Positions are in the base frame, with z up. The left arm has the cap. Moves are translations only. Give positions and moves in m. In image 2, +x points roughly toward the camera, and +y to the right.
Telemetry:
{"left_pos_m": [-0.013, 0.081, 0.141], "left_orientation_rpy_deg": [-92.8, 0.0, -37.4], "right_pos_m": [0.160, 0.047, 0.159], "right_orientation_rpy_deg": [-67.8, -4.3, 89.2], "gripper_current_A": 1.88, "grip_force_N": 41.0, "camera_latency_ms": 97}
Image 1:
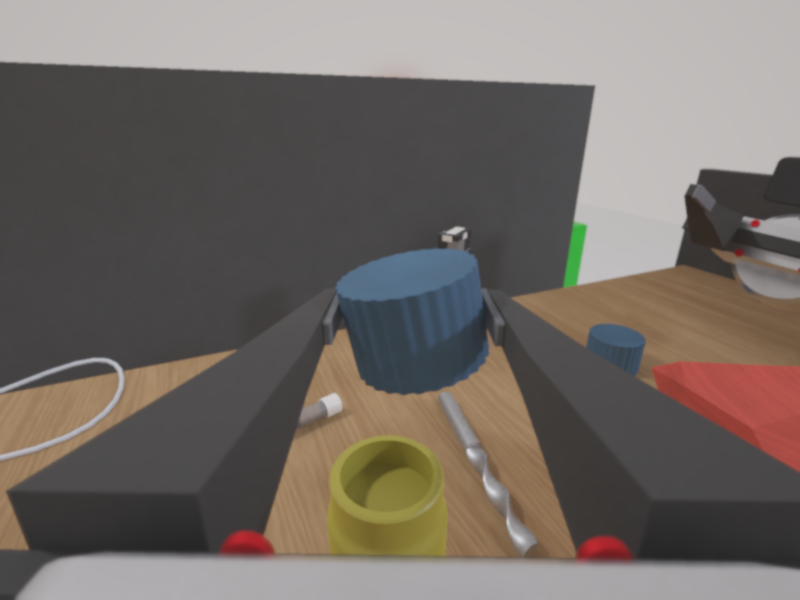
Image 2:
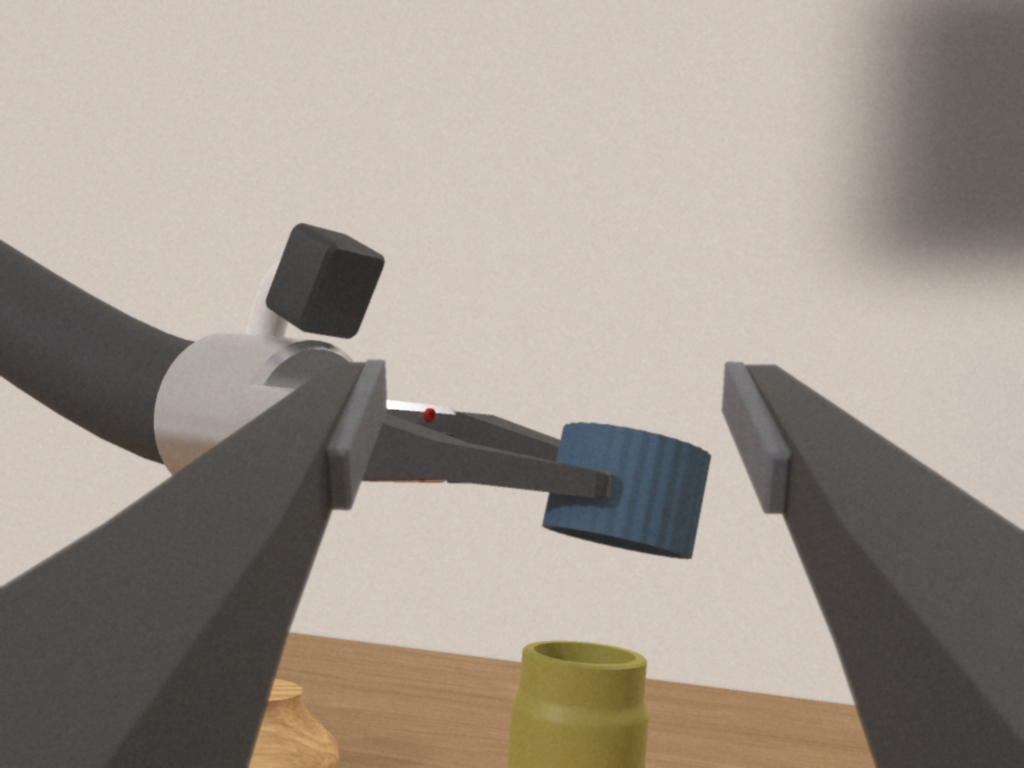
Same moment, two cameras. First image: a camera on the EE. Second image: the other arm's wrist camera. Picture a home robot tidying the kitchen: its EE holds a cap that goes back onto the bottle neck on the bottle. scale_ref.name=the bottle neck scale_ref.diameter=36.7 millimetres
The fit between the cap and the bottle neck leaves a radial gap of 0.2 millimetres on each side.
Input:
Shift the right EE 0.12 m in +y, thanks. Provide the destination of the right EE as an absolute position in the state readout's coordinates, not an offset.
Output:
[0.160, 0.167, 0.159]
